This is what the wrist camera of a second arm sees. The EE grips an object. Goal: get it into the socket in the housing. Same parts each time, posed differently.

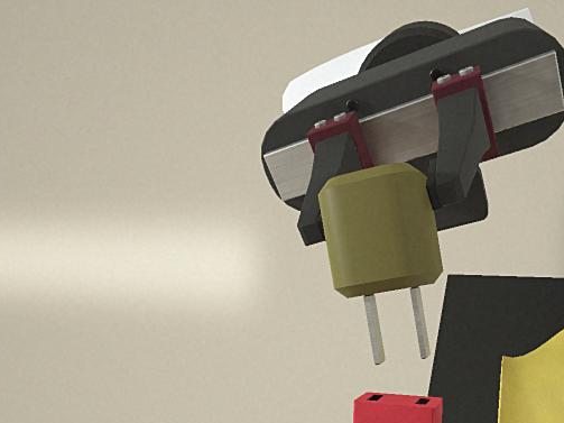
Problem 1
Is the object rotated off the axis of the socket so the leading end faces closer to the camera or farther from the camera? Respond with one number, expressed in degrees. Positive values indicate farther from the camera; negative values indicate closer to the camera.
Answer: -0.7
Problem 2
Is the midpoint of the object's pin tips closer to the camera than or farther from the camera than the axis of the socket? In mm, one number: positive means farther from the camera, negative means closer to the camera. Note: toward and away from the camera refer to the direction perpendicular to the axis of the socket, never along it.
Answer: 5.5
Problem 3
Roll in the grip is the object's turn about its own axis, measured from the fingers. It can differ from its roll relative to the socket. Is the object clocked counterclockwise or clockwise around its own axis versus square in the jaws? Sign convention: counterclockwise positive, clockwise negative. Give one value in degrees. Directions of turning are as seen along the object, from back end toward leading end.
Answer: -0.2
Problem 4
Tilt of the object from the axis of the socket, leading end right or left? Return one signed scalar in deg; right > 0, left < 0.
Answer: 10.6
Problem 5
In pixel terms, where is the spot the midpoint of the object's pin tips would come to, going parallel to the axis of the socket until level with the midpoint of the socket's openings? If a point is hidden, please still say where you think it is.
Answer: (402, 395)

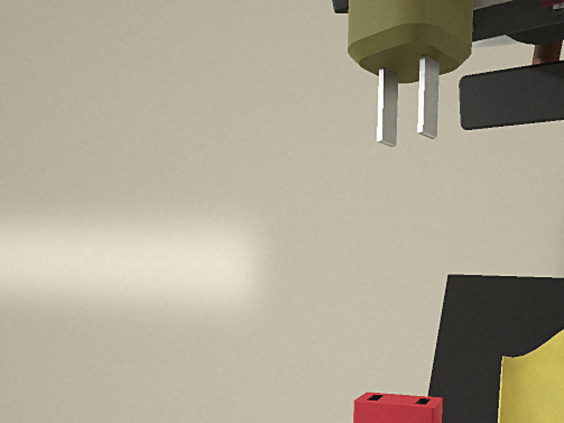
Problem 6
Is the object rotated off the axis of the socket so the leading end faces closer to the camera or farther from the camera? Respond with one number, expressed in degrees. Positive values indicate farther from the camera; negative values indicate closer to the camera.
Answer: -2.0
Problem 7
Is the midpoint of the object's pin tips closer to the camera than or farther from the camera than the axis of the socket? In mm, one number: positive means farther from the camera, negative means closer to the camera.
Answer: 3.4
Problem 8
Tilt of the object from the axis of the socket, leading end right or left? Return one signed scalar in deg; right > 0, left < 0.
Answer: -0.4
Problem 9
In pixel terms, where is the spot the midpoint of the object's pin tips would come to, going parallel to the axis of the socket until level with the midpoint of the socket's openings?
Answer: (400, 396)

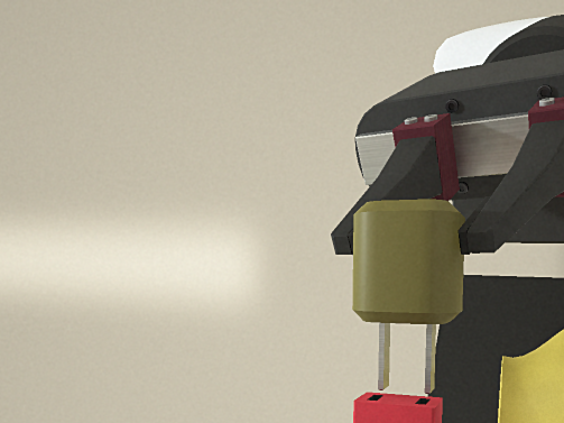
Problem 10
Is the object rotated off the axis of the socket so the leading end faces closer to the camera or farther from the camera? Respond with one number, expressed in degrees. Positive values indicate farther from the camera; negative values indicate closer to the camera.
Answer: 0.0
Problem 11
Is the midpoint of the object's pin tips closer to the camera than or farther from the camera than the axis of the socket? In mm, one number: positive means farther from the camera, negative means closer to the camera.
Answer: 6.2
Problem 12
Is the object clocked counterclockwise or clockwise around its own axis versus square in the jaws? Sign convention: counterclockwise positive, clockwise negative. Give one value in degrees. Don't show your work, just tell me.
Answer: 12.0
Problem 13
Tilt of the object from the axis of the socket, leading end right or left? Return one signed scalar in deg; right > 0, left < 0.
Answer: 0.0
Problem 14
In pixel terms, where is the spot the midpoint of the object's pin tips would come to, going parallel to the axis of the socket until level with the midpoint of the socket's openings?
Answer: (406, 395)

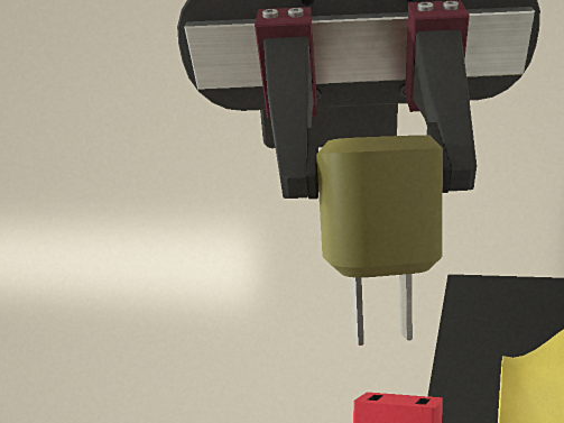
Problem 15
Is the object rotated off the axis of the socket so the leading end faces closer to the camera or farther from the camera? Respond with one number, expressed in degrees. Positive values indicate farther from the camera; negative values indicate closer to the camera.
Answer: 12.2
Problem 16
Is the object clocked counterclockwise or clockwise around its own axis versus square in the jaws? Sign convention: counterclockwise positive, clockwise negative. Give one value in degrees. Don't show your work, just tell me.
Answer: 10.5
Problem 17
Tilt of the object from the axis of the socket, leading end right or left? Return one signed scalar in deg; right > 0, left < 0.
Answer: 2.4
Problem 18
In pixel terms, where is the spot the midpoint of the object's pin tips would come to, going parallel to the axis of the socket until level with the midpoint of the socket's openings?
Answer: (381, 399)

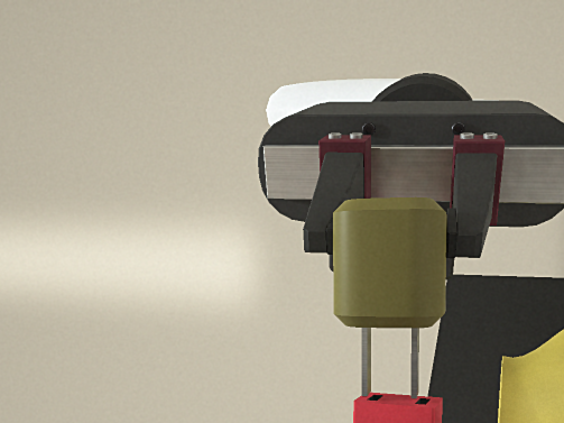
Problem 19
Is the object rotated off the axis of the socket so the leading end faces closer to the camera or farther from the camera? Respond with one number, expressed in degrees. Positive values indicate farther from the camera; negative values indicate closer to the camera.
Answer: 1.4
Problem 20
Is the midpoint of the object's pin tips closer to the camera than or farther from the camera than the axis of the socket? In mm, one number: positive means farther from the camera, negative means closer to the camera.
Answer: -0.2
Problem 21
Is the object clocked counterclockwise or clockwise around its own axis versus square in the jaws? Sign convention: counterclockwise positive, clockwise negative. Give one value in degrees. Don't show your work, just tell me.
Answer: -2.5
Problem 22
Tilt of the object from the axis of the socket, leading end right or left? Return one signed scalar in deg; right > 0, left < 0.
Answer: 1.0
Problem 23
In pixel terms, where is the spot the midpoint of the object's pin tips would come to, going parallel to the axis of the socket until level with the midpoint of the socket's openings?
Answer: (390, 399)
